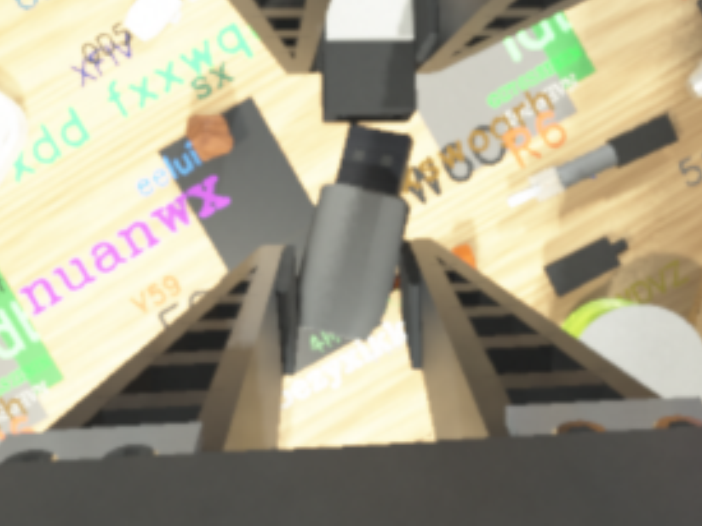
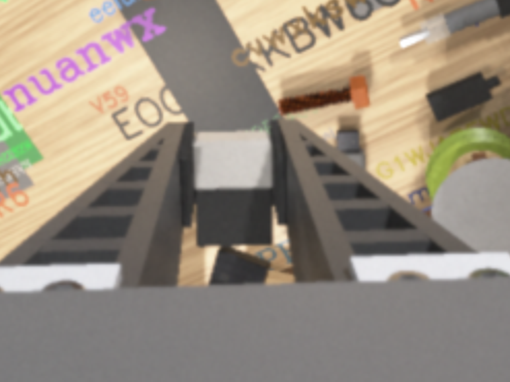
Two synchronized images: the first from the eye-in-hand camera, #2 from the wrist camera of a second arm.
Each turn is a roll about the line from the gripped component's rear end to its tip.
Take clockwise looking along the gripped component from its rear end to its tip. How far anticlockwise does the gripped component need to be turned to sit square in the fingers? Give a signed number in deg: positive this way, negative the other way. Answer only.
-12
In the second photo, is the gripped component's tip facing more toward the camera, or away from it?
toward
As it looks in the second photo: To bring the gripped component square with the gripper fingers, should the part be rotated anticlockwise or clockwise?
anticlockwise
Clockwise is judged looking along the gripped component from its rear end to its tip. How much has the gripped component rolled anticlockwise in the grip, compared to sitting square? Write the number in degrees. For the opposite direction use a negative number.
12
